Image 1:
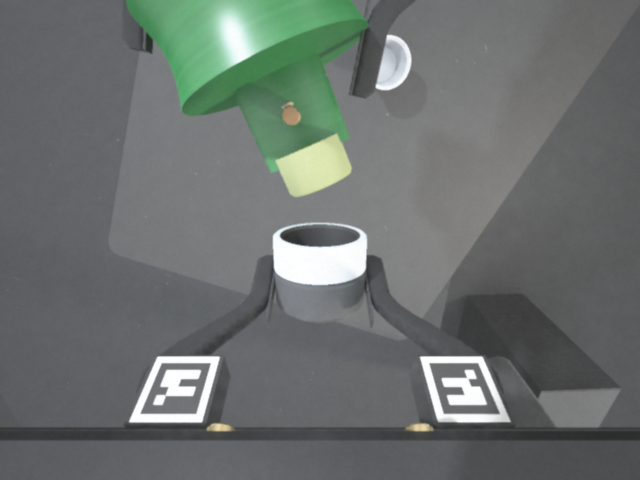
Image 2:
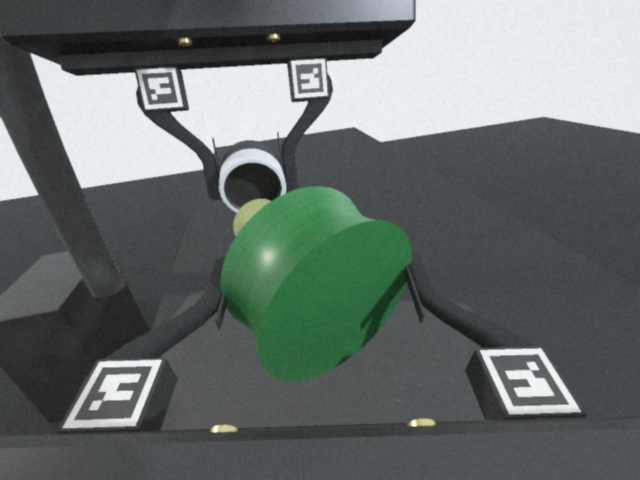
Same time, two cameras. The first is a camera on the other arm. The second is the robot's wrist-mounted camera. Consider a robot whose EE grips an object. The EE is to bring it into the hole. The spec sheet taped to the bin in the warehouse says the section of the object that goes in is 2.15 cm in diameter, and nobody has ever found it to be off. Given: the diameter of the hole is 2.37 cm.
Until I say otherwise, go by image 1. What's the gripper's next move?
Tilt the object's tail end 23° right, pivoting on its tip. Shift the object 7 mm toward the camera. Then guide it straight in.

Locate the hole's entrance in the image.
(320, 234)

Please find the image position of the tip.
(321, 183)

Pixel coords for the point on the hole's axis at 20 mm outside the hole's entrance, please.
(320, 170)

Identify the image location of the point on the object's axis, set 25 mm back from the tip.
(289, 107)

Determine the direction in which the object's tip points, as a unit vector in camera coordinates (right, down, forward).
[0.39, 0.87, 0.30]

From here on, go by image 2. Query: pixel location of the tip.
(256, 221)

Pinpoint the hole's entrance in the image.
(253, 189)

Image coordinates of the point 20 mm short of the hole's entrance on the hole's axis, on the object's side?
(255, 212)

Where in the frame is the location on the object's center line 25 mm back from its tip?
(285, 249)

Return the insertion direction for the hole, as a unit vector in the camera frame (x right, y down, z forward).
[-0.21, -0.59, 0.78]

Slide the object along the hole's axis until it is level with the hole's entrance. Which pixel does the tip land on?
(254, 203)

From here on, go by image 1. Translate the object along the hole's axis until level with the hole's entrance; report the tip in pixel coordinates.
(321, 228)

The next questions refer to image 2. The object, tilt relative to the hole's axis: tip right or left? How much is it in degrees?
23° left
